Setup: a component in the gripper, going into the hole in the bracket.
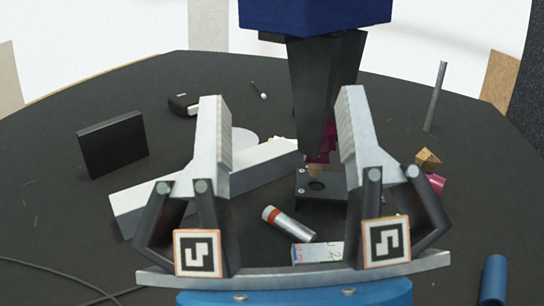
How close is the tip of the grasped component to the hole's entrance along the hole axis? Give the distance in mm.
3.0 mm
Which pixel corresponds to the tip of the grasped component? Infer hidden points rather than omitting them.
[314, 176]
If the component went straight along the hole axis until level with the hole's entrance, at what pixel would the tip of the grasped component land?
[314, 178]
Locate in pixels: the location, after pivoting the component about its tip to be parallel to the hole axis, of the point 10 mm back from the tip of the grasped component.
[315, 167]
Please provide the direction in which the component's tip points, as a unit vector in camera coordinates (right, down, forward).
[0.01, 0.82, 0.57]
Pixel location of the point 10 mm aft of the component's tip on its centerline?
[315, 167]
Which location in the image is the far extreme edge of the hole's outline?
[317, 180]
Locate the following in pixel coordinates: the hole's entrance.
[316, 185]
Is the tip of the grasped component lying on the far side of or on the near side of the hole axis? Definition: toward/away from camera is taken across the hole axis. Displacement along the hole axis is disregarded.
Far side
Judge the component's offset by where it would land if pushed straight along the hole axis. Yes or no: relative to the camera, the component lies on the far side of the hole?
Yes
